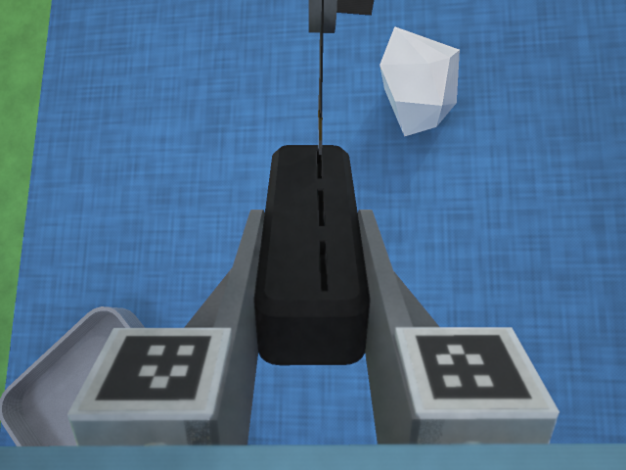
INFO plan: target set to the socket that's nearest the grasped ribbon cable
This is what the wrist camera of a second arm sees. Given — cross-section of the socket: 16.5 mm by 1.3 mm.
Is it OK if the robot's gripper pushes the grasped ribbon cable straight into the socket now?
Yes. It's lined up and straight, so guide it straight in.
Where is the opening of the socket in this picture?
(319, 163)
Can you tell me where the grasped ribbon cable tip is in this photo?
(319, 141)
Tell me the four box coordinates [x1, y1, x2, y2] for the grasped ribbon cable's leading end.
[317, 129, 321, 154]
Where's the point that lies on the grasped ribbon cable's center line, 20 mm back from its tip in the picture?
(320, 67)
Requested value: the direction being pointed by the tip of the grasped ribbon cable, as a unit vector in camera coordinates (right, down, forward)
[-0.01, 0.81, 0.58]
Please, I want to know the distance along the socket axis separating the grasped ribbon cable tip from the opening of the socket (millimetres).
6.7
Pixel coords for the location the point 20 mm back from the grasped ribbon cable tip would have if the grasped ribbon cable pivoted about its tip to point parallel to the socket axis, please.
(320, 67)
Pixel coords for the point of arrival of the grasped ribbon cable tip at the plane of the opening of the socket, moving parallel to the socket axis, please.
(319, 163)
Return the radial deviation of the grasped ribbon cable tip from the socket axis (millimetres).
0.0
